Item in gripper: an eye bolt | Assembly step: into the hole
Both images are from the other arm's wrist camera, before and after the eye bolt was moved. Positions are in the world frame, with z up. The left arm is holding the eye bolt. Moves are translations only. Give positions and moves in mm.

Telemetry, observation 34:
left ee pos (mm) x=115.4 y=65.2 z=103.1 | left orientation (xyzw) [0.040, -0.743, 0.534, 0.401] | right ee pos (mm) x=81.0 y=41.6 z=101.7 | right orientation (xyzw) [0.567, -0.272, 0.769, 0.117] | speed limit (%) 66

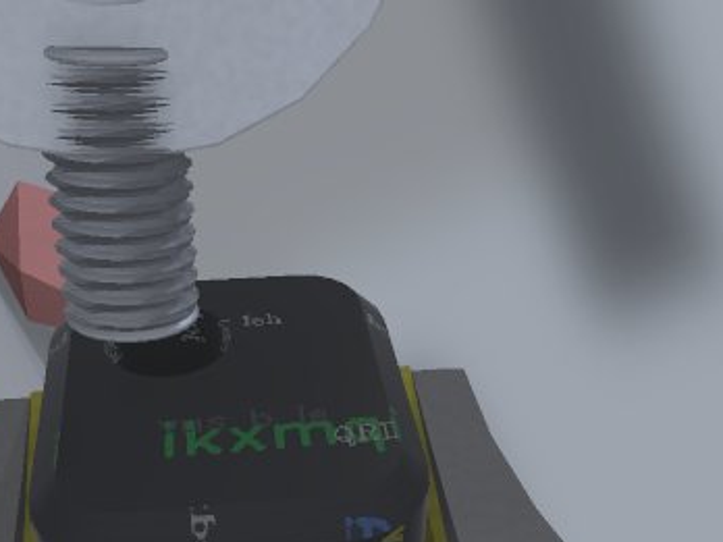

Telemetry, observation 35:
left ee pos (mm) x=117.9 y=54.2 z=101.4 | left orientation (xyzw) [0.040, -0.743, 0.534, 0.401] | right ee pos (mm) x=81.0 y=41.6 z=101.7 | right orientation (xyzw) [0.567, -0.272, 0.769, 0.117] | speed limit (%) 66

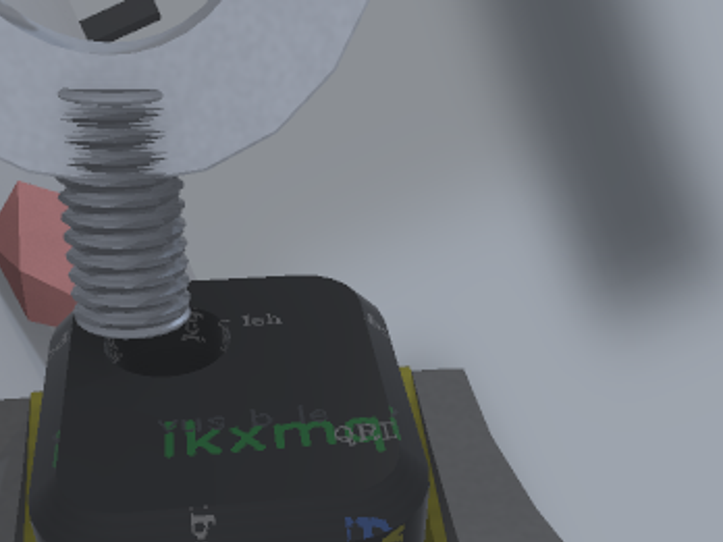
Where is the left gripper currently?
x=117.9 y=54.2 z=101.4
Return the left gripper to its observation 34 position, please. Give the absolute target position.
x=115.4 y=65.2 z=103.1
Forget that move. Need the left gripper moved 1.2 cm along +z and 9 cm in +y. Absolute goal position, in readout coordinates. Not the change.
x=117.9 y=144.2 z=113.4
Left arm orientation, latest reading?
[0.040, -0.743, 0.534, 0.401]
